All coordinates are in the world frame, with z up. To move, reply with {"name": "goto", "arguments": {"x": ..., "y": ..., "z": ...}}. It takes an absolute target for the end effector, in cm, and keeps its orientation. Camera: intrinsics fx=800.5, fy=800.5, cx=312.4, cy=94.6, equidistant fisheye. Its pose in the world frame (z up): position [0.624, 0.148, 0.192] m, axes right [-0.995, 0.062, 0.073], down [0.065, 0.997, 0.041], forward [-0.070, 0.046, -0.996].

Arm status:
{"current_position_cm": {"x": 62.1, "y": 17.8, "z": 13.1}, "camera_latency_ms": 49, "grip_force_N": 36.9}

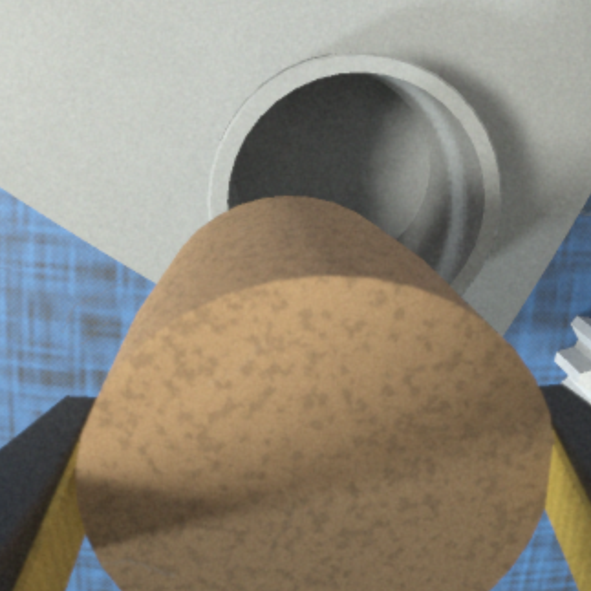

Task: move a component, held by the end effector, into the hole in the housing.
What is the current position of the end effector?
{"x": 62.1, "y": 17.8, "z": 13.1}
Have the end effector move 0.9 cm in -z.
{"name": "goto", "arguments": {"x": 62.1, "y": 17.8, "z": 12.2}}
